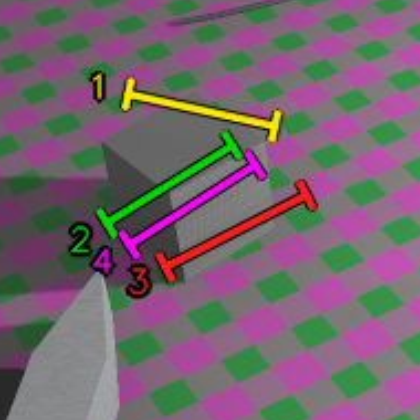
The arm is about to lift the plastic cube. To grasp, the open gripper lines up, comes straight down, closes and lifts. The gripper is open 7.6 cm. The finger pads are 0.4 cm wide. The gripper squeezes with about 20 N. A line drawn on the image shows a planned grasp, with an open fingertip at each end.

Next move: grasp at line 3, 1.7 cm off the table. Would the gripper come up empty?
Yes
